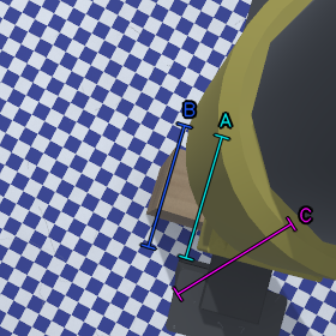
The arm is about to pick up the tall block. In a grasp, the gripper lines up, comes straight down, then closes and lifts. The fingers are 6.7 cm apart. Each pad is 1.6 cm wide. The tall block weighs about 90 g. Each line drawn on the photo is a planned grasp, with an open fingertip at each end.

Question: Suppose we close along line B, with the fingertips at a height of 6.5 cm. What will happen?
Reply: It's held firmly, and lifts cleanly.
